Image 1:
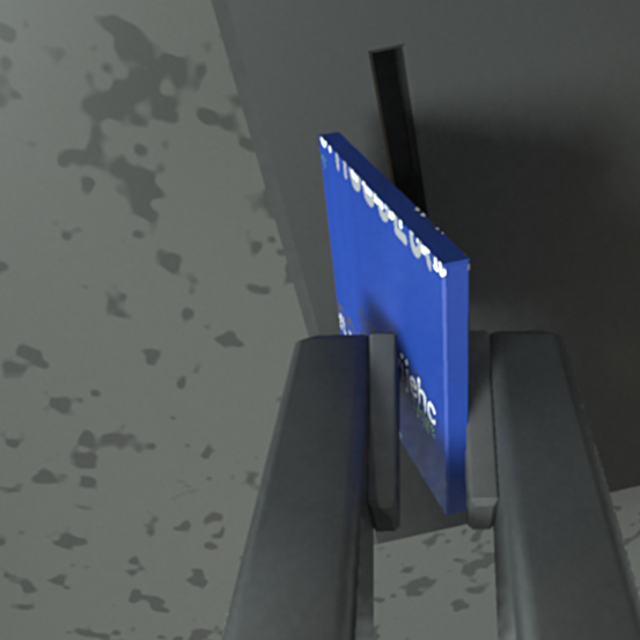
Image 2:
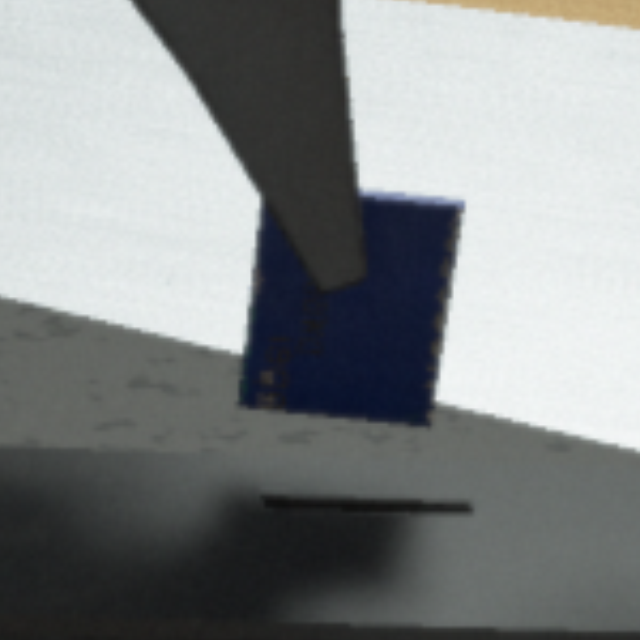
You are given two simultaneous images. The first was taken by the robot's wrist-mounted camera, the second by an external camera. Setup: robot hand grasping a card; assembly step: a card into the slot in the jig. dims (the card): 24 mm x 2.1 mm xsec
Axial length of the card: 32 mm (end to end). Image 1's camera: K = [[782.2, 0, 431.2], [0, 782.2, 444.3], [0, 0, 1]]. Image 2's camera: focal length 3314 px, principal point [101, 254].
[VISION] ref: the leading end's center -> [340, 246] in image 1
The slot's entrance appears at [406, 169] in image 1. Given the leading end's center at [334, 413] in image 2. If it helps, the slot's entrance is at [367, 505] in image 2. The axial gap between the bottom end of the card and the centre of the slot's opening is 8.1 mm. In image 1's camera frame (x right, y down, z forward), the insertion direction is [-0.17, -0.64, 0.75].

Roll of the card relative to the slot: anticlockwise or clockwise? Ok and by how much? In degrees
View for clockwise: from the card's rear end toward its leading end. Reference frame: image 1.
Clockwise, 7 deg
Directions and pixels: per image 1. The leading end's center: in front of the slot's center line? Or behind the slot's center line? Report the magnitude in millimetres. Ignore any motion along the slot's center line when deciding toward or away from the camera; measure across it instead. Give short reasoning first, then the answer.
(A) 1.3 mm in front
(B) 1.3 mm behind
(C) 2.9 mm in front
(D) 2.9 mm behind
Image 1: leading end at [340, 246], slot at [406, 169]
Image 2: leading end at [334, 413], slot at [367, 505]
Let g be the gap along the axis, d the offset away from image 1's camera, and s the offset to the right in image 1
s ≈ -9.4 mm
In image 1 it looks 4.6 mm out along the axis: 0.38 g + 0.92 d + 0.12 s = 4.6
In image 2 it looks 10.8 mm out along the axis: 0.92 g - 0.09 d - 0.39 s = 10.8
Solving: g = 8.0 mm, d = 2.9 mm
Answer: D
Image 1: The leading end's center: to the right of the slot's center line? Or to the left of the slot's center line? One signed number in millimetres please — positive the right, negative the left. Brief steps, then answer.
Leading end at [340, 246], slot at [406, 169]
Gap along the axis ≈ 8.1 mm
Pushed straight in, it lands at [334, 215]
Its miss has a component of 81.7 px to the left
Scale that way ≈ 8.69 px/mm
Offset = 81.7 / 8.69 = 9.4 mm
Answer: -9.4
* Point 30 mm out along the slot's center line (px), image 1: [457, 300]
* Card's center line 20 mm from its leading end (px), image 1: [404, 332]
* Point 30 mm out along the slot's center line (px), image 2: [388, 273]
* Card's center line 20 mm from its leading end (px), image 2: [352, 277]
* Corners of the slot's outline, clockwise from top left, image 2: [263, 496], [467, 502], [472, 513], [265, 507]
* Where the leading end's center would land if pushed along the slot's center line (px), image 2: [329, 473]
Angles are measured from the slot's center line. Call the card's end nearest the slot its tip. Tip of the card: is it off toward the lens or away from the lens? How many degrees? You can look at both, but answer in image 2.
Away from the lens, 12°
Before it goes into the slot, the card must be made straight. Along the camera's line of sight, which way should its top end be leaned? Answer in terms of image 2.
Away from the camera
